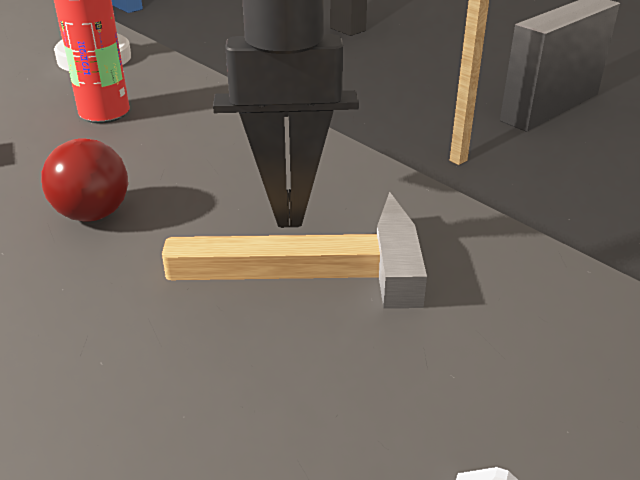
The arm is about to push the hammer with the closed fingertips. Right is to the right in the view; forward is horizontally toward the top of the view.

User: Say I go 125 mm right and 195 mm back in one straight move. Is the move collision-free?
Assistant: No.
